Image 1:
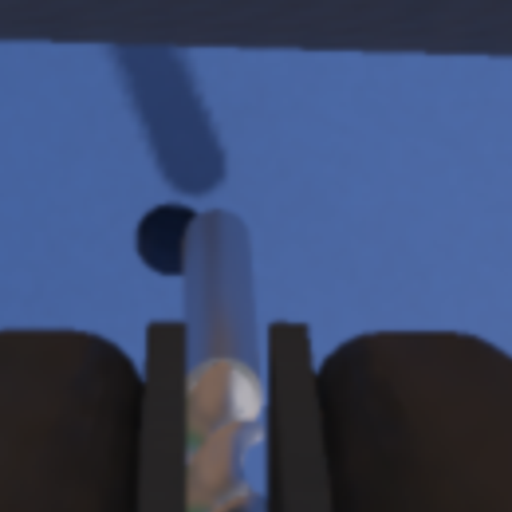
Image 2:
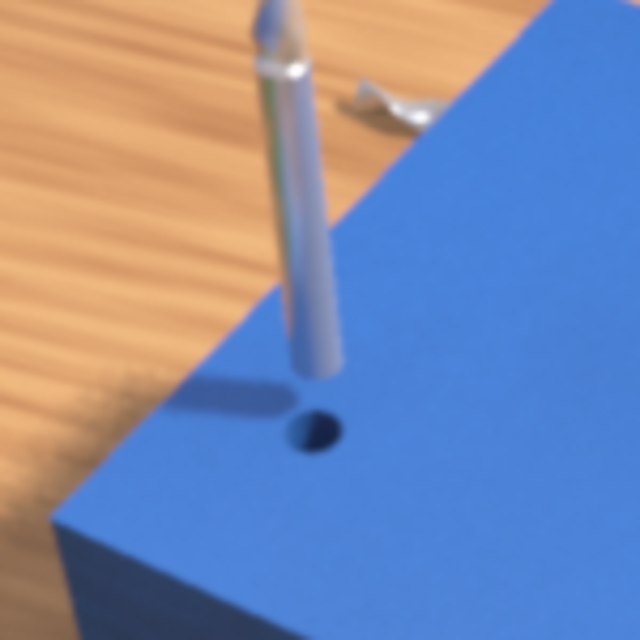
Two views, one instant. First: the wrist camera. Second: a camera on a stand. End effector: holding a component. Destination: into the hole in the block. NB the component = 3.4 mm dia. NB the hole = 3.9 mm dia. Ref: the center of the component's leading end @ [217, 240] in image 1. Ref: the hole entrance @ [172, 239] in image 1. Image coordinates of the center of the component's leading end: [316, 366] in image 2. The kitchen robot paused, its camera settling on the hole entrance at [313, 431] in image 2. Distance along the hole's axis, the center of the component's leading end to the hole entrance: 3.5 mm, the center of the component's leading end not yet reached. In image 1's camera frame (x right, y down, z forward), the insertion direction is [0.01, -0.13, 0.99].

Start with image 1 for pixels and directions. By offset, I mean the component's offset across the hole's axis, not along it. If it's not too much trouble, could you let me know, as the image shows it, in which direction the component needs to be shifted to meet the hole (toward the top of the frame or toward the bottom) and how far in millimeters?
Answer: Toward the bottom of the frame, 0.9 mm
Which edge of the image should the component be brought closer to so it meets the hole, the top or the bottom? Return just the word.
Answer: bottom
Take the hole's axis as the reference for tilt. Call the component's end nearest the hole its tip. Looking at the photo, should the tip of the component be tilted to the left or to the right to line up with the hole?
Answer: To the right.
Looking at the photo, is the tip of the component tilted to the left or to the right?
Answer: To the left.
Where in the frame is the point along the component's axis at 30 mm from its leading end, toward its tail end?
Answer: [223, 435]
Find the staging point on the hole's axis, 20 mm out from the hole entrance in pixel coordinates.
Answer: [153, 354]
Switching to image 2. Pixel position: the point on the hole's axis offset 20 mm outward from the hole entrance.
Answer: [278, 204]
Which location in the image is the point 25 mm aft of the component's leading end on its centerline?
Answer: [281, 62]
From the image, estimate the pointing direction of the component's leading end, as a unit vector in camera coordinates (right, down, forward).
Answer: [-0.02, 0.68, 0.73]
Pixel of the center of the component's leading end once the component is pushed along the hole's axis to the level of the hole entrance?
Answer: [322, 403]
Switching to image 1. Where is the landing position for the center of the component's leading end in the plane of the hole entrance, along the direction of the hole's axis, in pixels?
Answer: [219, 222]
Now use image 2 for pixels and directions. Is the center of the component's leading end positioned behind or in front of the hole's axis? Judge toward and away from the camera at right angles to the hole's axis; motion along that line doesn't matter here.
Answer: Behind
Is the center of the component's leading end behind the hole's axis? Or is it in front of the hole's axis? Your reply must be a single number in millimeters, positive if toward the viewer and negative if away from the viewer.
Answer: -2.4
